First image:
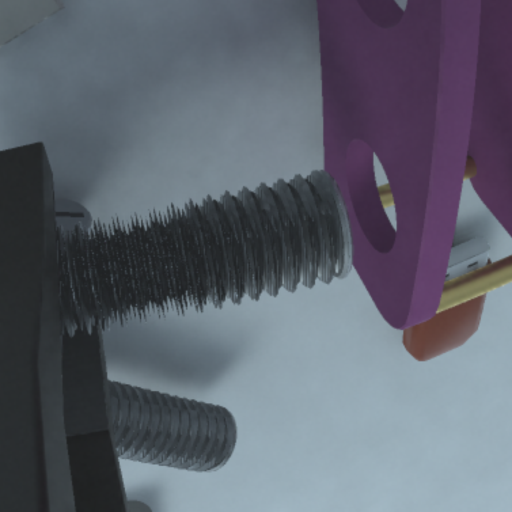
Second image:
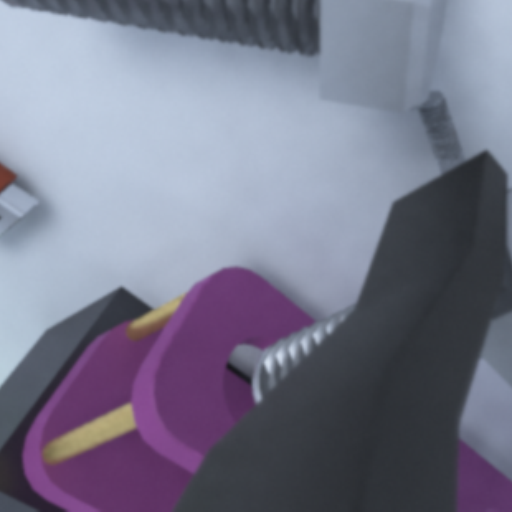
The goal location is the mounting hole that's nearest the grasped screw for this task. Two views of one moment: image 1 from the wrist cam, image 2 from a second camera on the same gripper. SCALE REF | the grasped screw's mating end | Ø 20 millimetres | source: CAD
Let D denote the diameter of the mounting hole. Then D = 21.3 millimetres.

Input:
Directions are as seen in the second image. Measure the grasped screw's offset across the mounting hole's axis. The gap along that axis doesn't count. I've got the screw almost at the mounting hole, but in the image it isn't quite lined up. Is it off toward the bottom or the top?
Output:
bottom

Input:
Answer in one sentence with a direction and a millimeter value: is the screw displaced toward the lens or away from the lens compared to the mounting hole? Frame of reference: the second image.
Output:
It is displaced 3 mm toward the lens.

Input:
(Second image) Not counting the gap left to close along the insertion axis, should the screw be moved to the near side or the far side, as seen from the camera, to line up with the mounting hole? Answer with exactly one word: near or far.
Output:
far

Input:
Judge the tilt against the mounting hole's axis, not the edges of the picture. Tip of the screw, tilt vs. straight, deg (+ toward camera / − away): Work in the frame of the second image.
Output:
3°

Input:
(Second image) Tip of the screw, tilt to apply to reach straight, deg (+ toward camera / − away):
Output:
-3°

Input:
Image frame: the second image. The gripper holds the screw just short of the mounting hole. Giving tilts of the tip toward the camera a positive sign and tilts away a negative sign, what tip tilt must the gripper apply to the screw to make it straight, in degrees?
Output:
-3°
